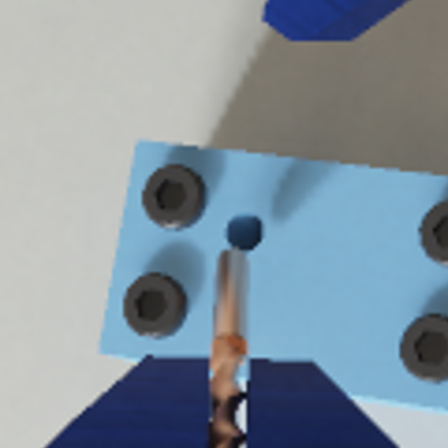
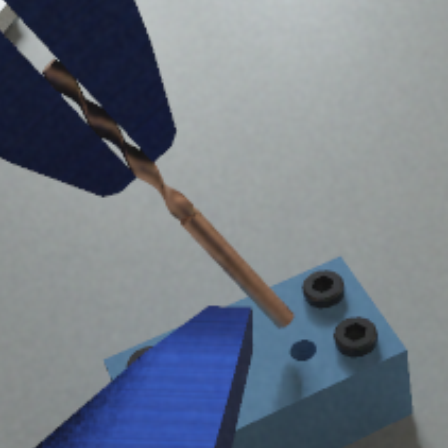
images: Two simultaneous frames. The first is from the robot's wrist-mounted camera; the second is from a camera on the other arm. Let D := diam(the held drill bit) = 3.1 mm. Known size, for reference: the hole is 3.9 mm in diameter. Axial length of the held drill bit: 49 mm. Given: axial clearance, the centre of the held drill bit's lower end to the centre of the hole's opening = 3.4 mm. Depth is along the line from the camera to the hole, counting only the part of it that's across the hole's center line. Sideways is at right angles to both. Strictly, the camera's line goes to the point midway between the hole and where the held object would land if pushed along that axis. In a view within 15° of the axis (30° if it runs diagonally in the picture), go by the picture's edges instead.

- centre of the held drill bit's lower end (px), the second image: [286, 321]
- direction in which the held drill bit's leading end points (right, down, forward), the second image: [0.57, 0.68, 0.46]
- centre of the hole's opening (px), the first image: [244, 232]
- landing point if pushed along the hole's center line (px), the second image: [289, 336]
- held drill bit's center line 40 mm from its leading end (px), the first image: [227, 440]
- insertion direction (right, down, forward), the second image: [0.07, 0.68, 0.73]
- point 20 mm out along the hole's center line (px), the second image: [284, 258]
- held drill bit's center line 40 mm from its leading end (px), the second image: [98, 119]
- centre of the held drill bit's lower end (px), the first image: [232, 262]
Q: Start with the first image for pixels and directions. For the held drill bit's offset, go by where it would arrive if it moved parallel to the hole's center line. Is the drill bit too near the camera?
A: Yes
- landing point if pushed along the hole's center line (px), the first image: [244, 267]
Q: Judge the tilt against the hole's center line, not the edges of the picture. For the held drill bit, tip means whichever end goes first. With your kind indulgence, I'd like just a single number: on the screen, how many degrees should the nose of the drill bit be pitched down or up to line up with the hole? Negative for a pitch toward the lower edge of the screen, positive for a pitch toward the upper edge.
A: -17°
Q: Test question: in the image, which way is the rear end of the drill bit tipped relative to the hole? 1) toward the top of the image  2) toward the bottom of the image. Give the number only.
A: 2
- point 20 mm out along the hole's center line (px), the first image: [169, 195]
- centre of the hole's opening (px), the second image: [303, 350]
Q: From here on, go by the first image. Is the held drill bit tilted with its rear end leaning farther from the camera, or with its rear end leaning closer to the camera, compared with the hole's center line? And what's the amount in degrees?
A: closer, 29°
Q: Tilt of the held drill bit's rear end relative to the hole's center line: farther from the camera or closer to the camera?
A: closer
